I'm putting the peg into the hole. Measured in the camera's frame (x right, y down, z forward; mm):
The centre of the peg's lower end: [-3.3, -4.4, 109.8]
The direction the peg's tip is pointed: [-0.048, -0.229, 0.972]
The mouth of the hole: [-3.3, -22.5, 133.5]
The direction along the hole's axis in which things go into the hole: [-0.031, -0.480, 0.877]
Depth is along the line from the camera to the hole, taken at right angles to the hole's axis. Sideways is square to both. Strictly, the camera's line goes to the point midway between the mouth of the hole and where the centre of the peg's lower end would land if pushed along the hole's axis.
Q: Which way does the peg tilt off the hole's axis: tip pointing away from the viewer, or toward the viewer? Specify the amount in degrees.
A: Away, 15.4°

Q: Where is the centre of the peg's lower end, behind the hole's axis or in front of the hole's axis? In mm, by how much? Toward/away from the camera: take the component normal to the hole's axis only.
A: Behind, 4.5 mm

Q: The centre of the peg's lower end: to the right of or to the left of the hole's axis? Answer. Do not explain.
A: Left

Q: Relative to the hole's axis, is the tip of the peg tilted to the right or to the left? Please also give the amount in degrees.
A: Left, 1.1°
